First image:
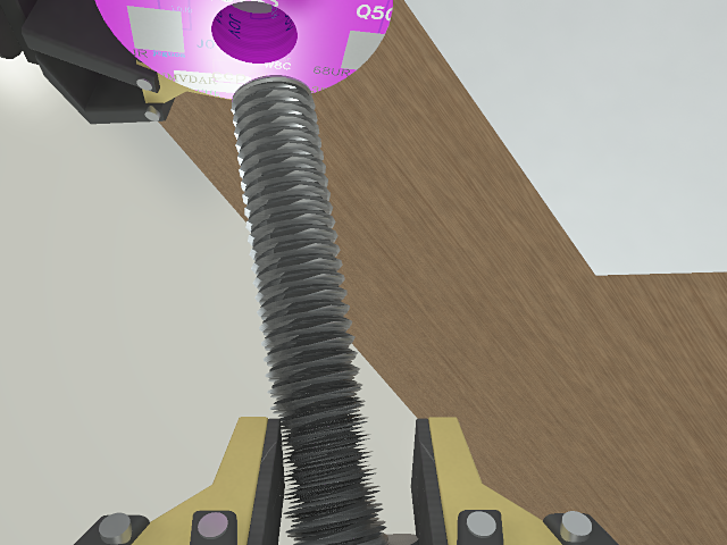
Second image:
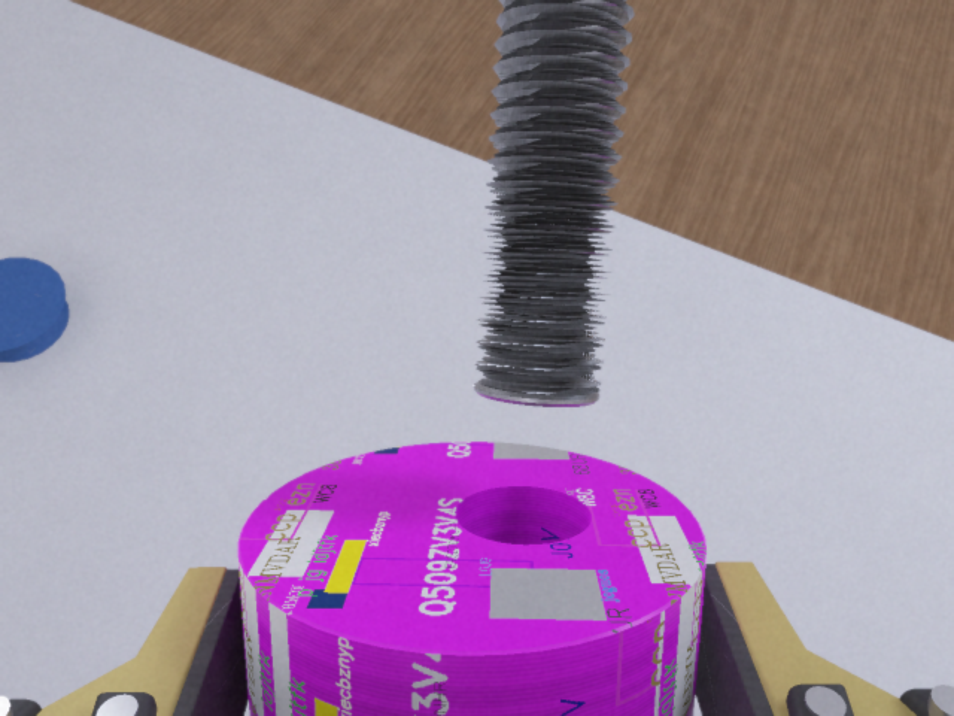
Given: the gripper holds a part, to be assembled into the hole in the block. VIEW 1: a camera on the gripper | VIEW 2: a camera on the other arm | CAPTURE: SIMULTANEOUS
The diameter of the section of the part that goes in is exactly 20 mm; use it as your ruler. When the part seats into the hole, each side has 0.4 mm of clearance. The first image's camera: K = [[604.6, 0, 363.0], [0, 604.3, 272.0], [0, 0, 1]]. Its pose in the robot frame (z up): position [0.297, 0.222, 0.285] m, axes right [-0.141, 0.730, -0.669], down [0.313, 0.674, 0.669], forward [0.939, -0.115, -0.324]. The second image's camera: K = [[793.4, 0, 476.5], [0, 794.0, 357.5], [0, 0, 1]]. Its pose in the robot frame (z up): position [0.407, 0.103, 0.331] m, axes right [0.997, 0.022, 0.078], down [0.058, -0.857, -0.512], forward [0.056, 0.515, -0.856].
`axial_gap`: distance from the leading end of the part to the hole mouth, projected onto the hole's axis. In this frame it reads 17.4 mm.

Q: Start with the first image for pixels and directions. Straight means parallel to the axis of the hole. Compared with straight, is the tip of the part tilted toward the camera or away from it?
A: The tip is tilted 4° toward the camera.
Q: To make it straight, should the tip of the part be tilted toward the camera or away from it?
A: The tip should be tilted 4° away from the camera.
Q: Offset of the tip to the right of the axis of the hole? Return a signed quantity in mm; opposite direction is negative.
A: +4.2
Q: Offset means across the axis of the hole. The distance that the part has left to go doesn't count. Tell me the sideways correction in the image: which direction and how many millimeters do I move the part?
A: Left, 4.2 mm
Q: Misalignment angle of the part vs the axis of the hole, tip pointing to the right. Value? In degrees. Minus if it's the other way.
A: -7
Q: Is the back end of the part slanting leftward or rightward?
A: It slants rightward.
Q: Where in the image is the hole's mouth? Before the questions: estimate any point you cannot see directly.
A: [254, 34]
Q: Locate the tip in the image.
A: [272, 98]
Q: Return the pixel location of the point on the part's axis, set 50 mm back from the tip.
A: [301, 297]
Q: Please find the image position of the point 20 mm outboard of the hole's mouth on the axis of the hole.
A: [254, 101]
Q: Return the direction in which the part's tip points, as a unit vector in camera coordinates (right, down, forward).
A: [-0.17, -0.94, 0.29]
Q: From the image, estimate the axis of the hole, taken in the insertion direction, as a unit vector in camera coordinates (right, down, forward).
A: [-0.06, -0.93, 0.37]
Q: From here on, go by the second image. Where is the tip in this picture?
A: [536, 396]
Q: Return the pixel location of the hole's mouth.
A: [523, 513]
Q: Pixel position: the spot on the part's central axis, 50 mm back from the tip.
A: [561, 58]
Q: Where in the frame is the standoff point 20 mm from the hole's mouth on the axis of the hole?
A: [525, 387]
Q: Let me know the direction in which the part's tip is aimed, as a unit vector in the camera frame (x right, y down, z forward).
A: [-0.07, 0.99, 0.11]
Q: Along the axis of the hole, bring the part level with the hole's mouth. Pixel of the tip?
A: [533, 501]
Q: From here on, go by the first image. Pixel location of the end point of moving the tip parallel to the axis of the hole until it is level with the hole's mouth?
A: [271, 41]
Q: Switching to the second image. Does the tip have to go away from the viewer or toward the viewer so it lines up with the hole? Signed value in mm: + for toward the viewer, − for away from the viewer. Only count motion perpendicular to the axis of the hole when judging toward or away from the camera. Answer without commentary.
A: +4.3
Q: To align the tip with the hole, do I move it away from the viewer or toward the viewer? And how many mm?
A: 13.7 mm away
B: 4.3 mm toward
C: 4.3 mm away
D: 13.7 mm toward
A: B
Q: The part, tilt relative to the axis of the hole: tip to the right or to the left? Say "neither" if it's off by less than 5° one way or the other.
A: neither
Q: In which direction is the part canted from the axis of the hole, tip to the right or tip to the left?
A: Left
